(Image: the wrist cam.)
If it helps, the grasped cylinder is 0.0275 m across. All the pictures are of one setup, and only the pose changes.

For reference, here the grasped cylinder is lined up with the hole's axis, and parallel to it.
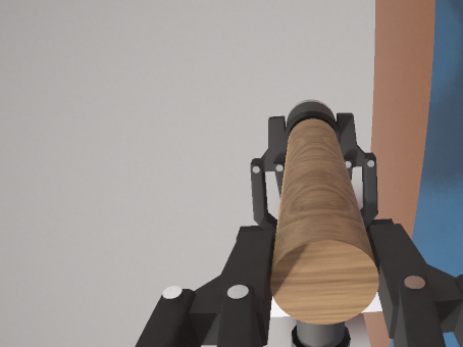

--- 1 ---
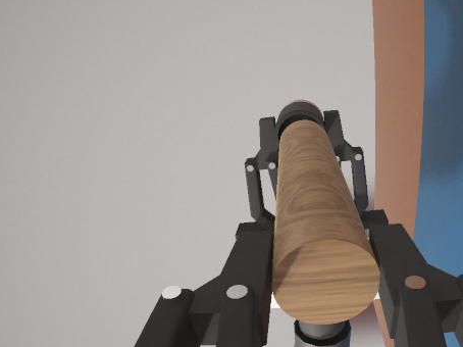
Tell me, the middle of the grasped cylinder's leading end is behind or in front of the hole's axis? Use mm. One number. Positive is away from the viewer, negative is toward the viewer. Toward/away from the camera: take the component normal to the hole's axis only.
-2
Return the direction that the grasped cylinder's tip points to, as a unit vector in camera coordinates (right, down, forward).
[-0.04, -0.48, 0.88]
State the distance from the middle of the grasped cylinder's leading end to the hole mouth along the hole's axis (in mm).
22
